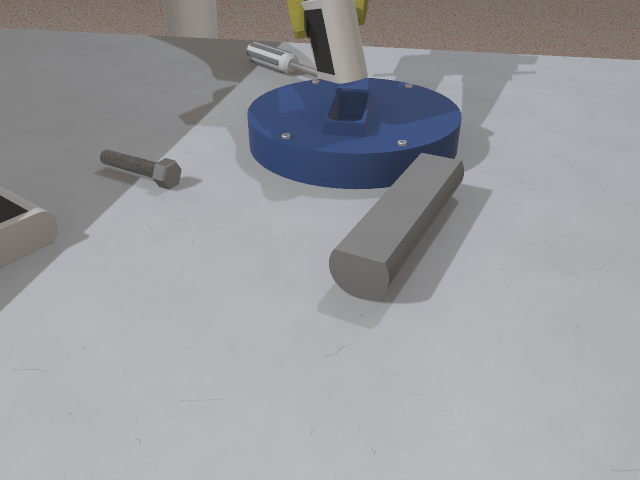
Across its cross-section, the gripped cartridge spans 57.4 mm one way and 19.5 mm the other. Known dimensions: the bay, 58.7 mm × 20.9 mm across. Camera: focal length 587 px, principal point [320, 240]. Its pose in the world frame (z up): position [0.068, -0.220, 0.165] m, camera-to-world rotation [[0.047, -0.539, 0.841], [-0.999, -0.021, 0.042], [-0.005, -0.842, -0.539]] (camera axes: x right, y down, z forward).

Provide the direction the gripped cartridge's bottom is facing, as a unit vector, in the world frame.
[-0.14, -0.22, -0.97]
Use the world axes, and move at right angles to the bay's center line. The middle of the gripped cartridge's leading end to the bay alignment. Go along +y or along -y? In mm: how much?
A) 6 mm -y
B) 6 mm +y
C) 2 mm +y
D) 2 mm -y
A
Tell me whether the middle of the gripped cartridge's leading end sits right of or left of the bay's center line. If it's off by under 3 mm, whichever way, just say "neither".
Left
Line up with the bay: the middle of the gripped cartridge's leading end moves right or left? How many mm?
6 mm right
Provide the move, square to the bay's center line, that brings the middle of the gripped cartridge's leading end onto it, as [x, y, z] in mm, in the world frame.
[-4.1, -5.8, 0.0]
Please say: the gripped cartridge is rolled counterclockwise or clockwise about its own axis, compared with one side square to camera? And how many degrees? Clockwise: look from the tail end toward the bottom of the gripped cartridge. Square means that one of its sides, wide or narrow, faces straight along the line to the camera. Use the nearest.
18° counterclockwise
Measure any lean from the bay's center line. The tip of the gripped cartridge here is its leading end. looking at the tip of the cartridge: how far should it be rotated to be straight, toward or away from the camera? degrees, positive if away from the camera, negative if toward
+8°
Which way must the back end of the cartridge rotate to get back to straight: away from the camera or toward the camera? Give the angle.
Toward the camera, 8°
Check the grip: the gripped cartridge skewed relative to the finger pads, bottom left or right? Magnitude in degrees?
0°
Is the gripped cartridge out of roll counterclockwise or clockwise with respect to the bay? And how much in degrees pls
28° counterclockwise
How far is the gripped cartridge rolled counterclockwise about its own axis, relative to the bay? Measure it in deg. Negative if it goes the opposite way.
28
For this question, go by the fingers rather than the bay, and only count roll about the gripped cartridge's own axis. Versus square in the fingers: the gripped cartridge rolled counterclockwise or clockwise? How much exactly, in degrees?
23° counterclockwise
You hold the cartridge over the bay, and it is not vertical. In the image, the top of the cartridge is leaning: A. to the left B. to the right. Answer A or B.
A
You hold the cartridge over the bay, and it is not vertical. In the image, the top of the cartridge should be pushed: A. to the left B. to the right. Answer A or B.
B
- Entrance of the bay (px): [349, 104]
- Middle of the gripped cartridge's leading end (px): [341, 77]
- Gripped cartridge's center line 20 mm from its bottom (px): [335, 45]
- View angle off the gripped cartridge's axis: 82°
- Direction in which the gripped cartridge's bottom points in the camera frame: [0.21, 0.90, 0.39]
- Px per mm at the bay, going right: 1.5
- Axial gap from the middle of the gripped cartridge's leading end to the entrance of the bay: 17 mm
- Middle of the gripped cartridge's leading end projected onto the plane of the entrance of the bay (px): [341, 102]
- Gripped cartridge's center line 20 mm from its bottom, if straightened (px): [342, 45]
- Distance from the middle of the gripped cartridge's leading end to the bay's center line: 7 mm
